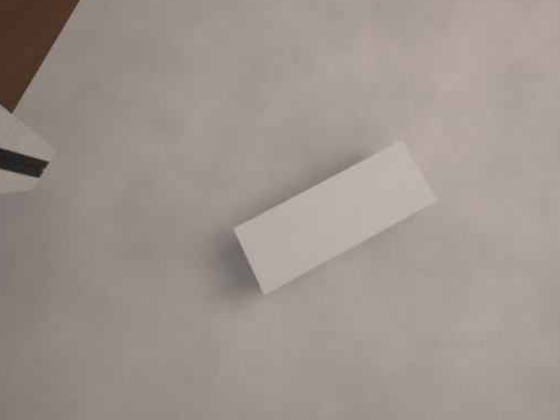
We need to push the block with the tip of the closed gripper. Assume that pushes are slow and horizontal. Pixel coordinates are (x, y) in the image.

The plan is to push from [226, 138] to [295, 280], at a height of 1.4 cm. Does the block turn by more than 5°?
Yes.
